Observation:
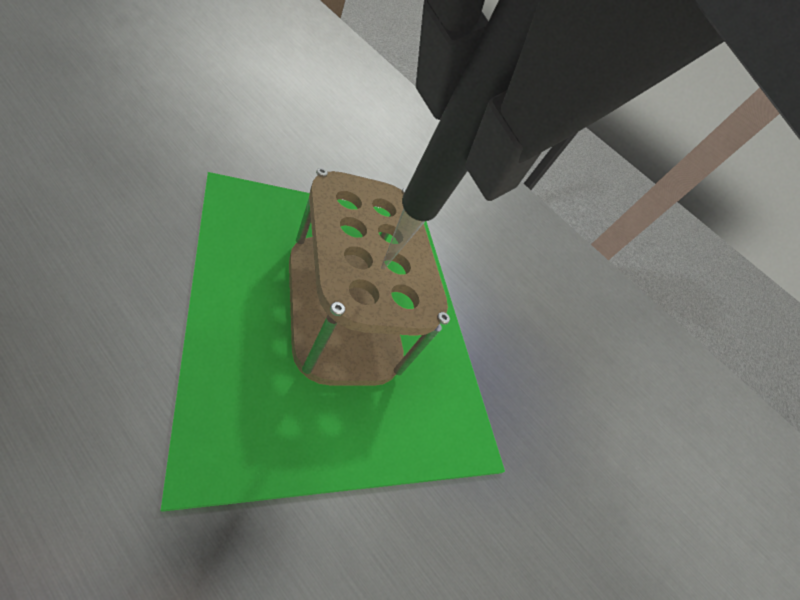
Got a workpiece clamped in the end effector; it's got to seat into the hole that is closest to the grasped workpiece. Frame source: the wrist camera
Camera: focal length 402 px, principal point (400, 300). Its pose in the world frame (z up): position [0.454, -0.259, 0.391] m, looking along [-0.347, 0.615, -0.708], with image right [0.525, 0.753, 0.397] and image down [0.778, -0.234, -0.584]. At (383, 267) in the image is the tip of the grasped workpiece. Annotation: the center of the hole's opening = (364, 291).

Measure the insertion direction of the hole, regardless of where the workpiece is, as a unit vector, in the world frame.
[0.00, 0.00, -1.00]

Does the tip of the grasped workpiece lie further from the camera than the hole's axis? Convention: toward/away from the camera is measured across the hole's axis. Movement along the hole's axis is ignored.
Yes

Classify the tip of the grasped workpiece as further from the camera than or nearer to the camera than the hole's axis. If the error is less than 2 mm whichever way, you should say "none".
Further

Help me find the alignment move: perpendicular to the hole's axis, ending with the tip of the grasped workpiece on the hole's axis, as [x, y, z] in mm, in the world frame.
[0.2, -3.1, 0.0]

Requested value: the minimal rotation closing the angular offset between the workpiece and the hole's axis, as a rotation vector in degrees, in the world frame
[-19, -14, 0]

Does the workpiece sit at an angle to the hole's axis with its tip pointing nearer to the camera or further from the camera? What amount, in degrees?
Further, 23.3°

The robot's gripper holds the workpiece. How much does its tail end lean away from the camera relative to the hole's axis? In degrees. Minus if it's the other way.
-23.3
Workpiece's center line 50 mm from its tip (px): (421, 201)
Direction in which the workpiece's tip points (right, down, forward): [-0.25, 0.28, 0.93]
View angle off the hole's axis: 43.2°
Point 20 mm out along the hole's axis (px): (382, 259)
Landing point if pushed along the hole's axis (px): (370, 289)
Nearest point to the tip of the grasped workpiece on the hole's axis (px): (376, 269)
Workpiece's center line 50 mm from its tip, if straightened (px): (444, 159)
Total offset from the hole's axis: 3 mm
